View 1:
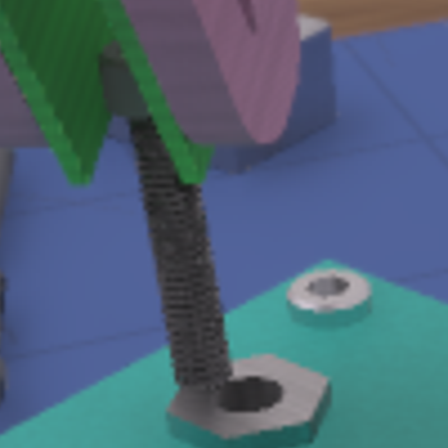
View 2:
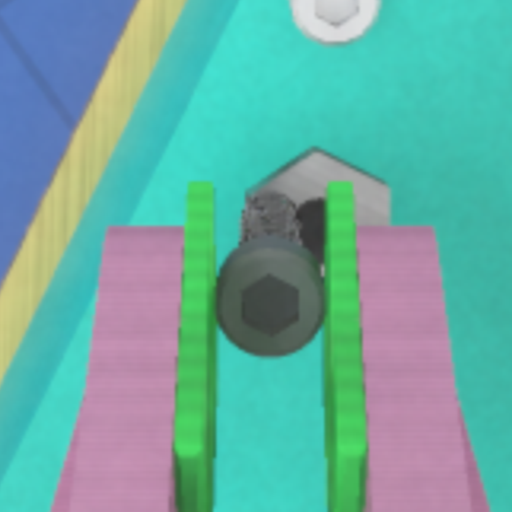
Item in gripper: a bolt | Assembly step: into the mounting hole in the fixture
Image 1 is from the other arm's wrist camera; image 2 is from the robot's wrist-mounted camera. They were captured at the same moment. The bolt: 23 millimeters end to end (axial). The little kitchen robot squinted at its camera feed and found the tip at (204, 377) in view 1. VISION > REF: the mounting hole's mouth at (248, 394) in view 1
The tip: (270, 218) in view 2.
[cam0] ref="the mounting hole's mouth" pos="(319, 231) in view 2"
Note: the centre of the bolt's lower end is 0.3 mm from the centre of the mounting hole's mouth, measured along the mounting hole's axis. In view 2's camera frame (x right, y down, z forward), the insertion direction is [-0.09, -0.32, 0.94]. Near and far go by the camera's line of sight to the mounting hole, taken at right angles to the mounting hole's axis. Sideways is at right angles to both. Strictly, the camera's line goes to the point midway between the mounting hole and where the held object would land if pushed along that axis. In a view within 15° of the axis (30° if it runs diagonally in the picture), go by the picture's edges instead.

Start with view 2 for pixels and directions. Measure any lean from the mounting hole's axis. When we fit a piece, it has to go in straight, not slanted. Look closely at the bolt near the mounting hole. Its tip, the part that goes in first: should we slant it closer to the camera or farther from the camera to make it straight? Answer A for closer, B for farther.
A
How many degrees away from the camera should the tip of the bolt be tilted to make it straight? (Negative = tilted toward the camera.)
-4°
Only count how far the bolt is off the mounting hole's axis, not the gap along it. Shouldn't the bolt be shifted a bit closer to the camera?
No
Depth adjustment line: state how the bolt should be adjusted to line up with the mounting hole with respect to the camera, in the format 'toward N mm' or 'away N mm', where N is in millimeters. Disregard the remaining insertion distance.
away 2.3 mm
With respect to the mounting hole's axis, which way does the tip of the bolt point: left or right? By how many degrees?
right, 4°
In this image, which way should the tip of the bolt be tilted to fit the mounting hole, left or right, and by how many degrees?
Left, 4 degrees
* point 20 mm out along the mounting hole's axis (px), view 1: (221, 113)
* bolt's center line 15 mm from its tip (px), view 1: (166, 167)
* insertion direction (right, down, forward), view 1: [0.05, 0.86, 0.50]
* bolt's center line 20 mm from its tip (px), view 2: (270, 291)
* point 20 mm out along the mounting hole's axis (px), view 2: (359, 321)
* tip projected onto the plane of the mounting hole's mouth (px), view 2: (269, 216)
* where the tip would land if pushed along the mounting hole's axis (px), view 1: (204, 382)
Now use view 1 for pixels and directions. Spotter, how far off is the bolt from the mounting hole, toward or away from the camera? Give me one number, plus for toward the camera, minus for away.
-2.3 mm
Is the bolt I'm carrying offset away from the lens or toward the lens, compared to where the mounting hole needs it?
It's offset away from the lens.
